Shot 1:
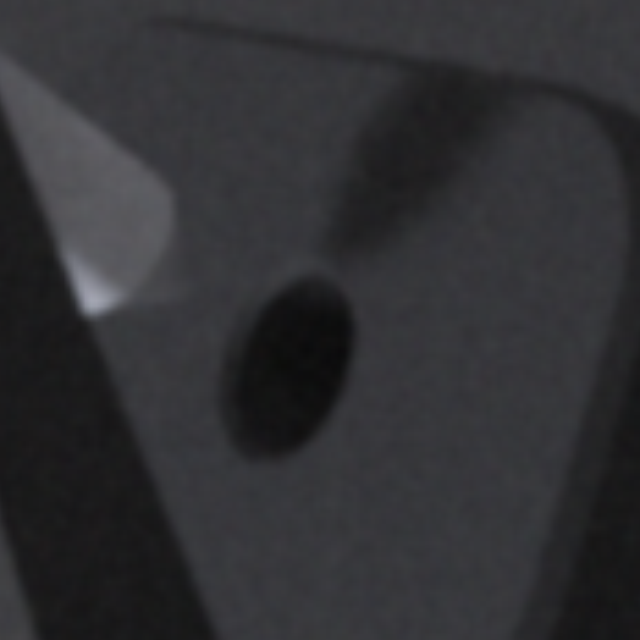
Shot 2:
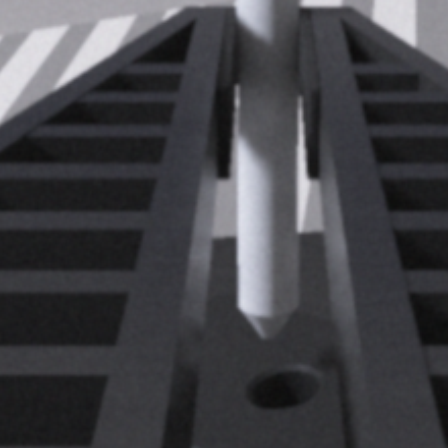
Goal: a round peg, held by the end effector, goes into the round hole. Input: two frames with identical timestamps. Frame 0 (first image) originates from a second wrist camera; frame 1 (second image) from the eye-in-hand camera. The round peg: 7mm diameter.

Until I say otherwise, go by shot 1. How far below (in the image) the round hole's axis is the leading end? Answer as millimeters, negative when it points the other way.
-0.9
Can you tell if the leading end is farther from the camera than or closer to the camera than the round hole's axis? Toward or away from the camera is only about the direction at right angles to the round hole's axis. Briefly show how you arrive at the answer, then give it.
Shot 1: leading end at [172, 287], round hole at [285, 359]
Shot 2: leading end at [268, 336], round hole at [284, 386]
Let g be the gap along the axis, d the offset away from shot 1's camera, and s the offset downward in shot 1
s ≈ -0.9 mm
In shot 1 it looks 5.9 mm out along the axis: 0.8 g + 0.59 d = 5.9
In shot 2 it looks -0.6 mm across the axis (right is positive): -0.59 d - 0.8 s = -0.6
Solving: g = 5.7 mm, d = 2.2 mm
=> Farther
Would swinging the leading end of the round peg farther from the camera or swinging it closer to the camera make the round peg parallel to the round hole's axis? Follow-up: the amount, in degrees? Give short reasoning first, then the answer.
If it were straight, the round peg would be seen about 55° from end-on
It's seen about 52° from end-on
Its rear end leans 55 - 52 = 3° closer to the camera, so its leading end points farther from the camera
=> Closer, 3°
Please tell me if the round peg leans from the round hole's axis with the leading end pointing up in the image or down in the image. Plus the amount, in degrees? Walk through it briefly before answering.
Leading end at [172, 287]
10 mm back along its center line: [28, 175]
If it were straight, that would be at [1, 210]
The difference has a component of 42.8 px up in the image
At about 22.87 px/mm, that's 42.8 / 22.87 = 1.9 mm
Its rear end leans asin(1.9 / 10) = 11° that way, so its leading end points down in the image
=> Down, 11°
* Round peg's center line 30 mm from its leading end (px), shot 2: [268, 92]
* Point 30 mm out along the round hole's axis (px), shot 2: [235, 155]
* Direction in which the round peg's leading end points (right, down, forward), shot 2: [0.00, 0.97, 0.25]
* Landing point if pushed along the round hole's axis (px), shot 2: [277, 377]
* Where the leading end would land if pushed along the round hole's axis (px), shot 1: [265, 328]
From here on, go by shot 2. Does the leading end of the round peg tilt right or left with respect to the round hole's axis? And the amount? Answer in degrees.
Left, 11°
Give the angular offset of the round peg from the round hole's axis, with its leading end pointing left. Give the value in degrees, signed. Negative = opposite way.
11
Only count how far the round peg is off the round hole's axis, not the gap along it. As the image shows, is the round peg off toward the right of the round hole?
No
